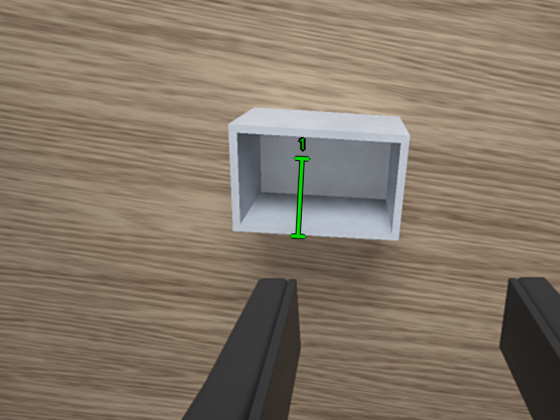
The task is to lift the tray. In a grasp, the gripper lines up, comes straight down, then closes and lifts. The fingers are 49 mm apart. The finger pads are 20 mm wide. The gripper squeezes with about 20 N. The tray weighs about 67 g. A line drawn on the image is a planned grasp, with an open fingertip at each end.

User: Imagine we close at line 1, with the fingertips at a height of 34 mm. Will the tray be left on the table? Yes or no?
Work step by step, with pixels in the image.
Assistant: Open fingertips: [297, 236] and [302, 158]
Way in: clear.
The fingers overlap it by 21 mm from their tips.
Width at the pads: 4 mm
Once gripped, the pads press on it head-on.
Weight: about 67 g
Center of mass: [322, 167], 30 mm horizontally from the middle of where it's gripped
The pads can hold that.
Answer: No
